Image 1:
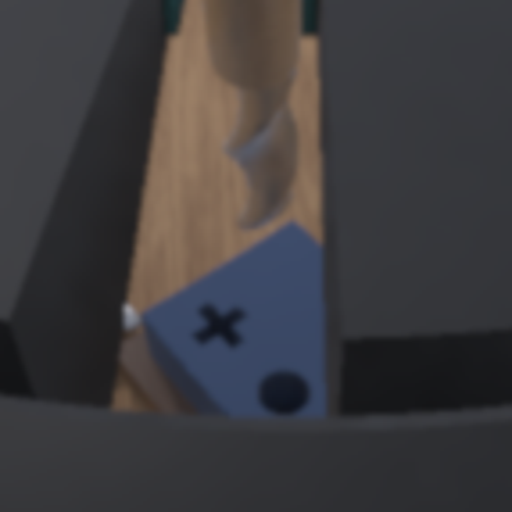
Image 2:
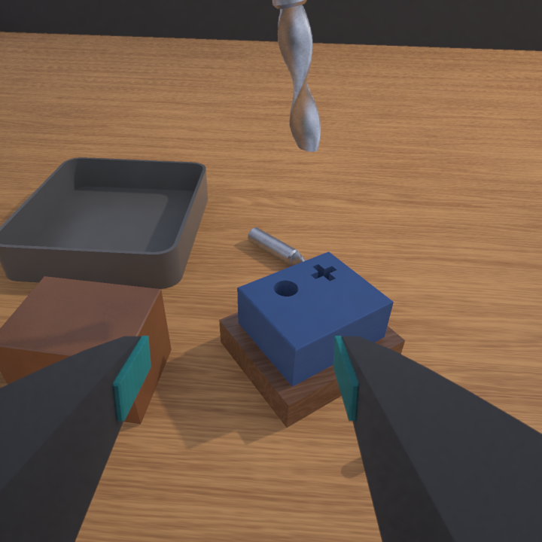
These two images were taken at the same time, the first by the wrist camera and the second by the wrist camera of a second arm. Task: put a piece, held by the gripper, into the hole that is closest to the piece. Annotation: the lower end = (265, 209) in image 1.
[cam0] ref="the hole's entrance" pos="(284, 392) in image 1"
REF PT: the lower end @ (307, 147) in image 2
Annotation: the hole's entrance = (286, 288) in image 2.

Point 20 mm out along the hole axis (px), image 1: (284, 358)
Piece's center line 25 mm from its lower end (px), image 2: (300, 84)
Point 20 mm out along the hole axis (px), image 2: (287, 256)
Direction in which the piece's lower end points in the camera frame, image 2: [0.17, 0.79, 0.59]
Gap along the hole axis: 73.3 mm
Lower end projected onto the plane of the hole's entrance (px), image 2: (296, 284)
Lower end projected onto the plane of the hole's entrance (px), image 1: (269, 373)

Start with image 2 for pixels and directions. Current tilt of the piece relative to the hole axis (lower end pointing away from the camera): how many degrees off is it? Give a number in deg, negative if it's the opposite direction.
-1

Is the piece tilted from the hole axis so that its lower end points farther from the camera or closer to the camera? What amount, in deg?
1 deg closer

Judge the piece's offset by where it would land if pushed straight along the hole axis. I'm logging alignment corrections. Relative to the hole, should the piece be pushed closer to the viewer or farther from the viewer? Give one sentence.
It should be pushed closer to the viewer.

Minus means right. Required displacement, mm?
5.4 mm

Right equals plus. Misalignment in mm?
5.4 mm
